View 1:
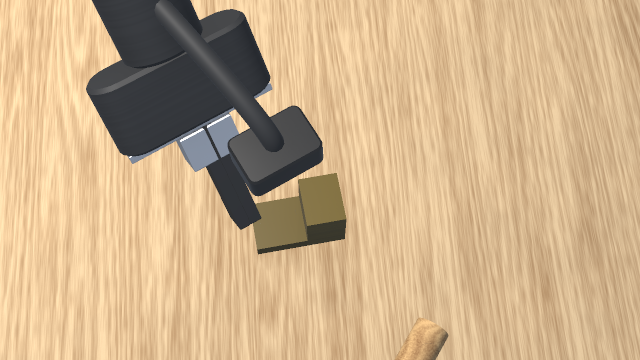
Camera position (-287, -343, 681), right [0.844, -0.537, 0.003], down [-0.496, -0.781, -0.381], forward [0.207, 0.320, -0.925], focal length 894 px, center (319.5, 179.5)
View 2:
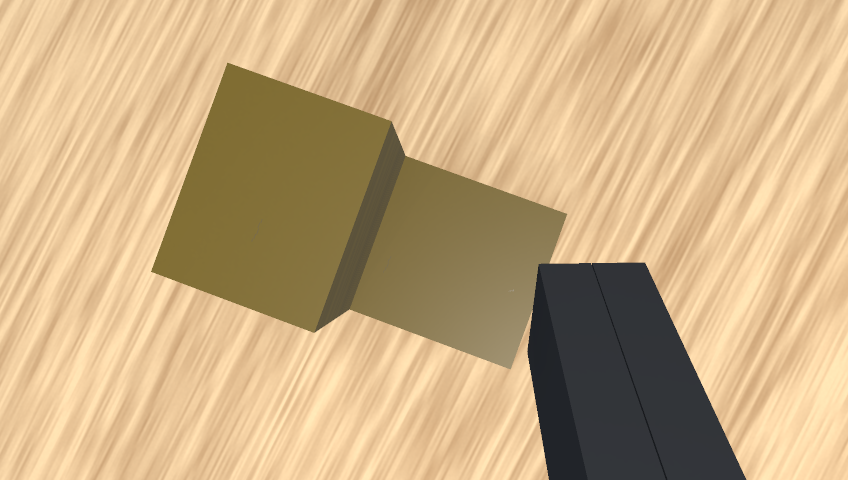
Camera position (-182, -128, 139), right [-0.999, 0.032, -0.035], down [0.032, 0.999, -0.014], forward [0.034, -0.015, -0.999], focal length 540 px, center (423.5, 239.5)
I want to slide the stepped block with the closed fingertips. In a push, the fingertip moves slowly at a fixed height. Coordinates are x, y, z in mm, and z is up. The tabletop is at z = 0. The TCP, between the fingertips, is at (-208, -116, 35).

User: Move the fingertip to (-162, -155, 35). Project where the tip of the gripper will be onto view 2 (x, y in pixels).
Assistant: (335, 114)

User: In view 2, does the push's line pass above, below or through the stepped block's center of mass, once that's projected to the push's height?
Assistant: Above it

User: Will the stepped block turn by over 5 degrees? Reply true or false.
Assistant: true
